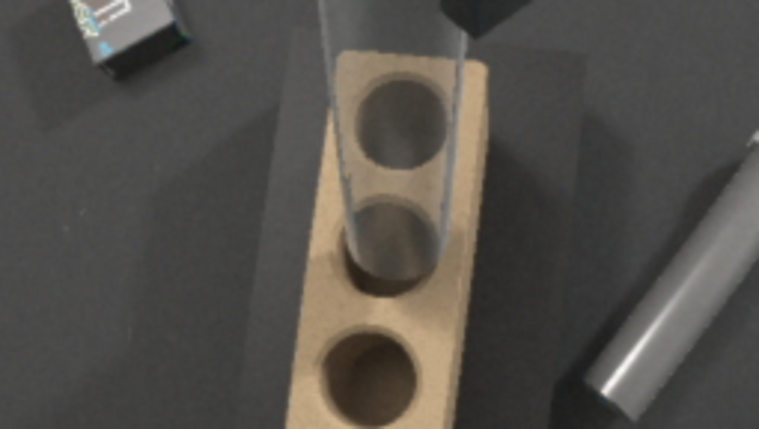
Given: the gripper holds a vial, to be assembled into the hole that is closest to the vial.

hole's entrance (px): (383, 248)
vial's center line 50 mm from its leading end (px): (395, 128)
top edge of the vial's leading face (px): (397, 196)
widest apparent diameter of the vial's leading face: 90 px
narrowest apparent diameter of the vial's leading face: 80 px
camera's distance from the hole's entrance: 25.3 cm
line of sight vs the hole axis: 11°
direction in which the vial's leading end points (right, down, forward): [0.00, 0.32, 0.95]
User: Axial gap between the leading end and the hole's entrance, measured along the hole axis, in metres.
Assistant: Hard to tell when looking along the axis: about 0.0000 to 0.0180 m. A side view would settle it.
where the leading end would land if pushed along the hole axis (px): (402, 245)
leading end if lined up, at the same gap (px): (377, 239)
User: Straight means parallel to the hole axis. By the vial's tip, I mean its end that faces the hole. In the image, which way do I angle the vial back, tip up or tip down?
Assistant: Tip up
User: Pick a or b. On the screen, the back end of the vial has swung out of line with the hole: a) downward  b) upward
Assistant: b
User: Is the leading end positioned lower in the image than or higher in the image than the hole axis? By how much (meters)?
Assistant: higher, 0.0008 m
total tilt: 17°
